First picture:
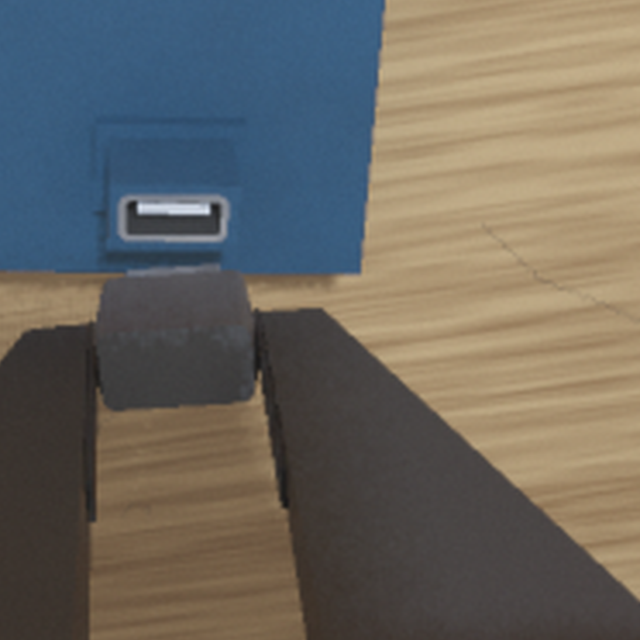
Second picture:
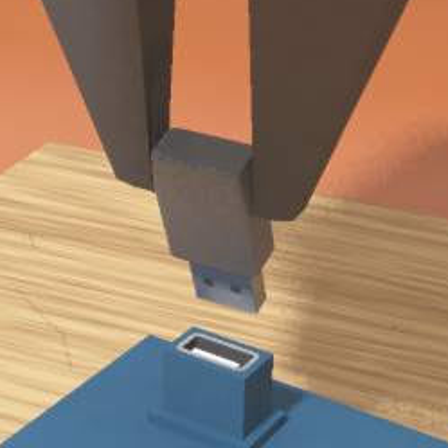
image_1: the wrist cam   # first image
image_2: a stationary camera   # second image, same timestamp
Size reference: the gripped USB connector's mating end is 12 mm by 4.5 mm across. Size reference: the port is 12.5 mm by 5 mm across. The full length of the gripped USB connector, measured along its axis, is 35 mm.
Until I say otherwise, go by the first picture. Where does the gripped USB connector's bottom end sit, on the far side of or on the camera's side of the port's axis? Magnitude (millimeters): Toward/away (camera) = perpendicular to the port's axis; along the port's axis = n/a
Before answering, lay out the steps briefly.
The first picture: tip at (174,284), port at (173,218)
The second picture: tip at (231,298), port at (218,351)
Let g be the gap along the axis, d the offset away from the first picture's camera, and s the offset to the right in the first picture
s ≈ -0.5 mm
In the first picture it looks 8.2 mm out along the axis: 0.52 g + 0.86 d = 8.2
In the second picture it looks 9.5 mm out along the axis: 0.84 g + 0.48 d + 0.24 s = 9.5
Solving: g = 9.2 mm, d = 4.0 mm
So: Far side, 4.0 mm

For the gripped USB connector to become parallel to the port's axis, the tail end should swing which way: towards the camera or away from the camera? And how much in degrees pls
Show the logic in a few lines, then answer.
If it were straight, the gripped USB connector would be seen about 34° from end-on
It's seen about 13° from end-on
Its tail end leans 34 - 13 = 21° towards the camera, so its tip points away from the camera
So: Away, 21°
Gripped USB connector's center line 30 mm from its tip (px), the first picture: (176,354)
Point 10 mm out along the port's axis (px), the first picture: (176,260)
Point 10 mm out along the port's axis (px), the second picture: (218,303)
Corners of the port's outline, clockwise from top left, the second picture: (180,347), (196,335), (255,356), (240,369)
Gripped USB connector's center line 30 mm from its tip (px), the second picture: (207,174)
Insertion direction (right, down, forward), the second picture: [-0.05, 0.88, 0.48]
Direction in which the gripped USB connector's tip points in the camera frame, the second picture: [0.09, 0.67, 0.74]
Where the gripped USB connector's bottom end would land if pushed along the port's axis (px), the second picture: (230,342)
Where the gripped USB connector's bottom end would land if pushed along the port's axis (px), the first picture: (171,244)

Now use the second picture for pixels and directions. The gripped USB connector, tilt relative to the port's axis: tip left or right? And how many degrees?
Right, 8°

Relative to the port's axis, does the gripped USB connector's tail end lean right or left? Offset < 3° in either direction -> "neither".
Left
